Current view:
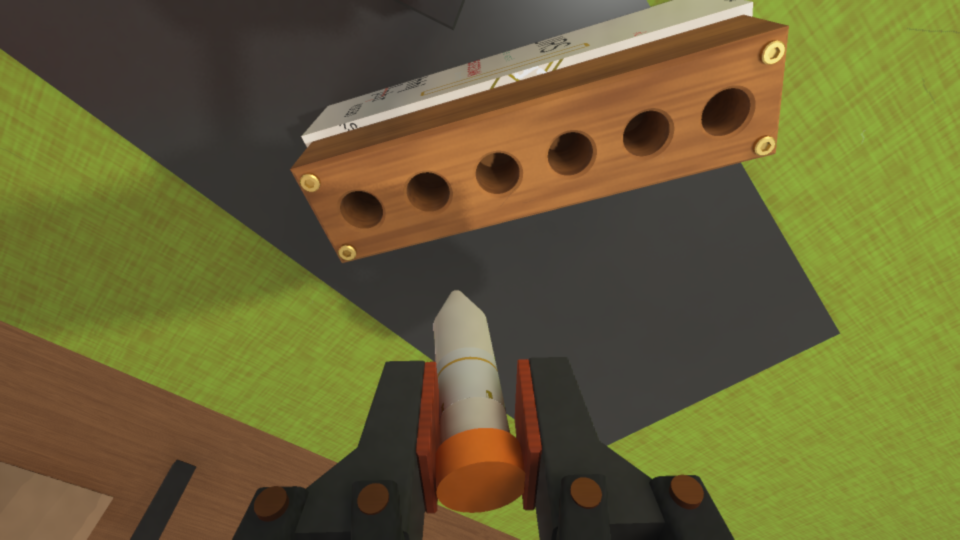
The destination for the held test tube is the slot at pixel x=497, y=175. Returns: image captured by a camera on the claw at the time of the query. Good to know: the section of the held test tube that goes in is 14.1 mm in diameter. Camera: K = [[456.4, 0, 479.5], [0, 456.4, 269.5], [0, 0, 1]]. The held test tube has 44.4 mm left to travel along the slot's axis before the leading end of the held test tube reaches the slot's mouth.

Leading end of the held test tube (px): (456, 295)
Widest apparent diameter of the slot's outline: 44 px
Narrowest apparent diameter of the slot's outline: 41 px
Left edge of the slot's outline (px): (475, 176)
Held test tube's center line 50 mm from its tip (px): (477, 450)
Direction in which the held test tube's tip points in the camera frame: [-0.13, -0.57, 0.81]
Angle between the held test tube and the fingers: 6.0 degrees
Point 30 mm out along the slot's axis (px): (503, 217)
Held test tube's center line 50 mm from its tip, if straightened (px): (451, 453)
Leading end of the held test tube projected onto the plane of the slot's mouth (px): (458, 219)
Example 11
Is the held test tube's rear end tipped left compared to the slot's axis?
No
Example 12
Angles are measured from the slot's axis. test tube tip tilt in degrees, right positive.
-6.0
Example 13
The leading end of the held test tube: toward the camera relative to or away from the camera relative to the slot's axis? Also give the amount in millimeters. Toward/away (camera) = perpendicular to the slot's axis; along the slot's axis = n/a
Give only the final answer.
Away, 17 mm
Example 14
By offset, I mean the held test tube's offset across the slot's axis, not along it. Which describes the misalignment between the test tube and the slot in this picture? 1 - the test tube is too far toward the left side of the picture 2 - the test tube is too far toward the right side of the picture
1
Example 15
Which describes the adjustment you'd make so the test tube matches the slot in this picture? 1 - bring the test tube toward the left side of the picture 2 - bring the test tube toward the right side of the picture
2
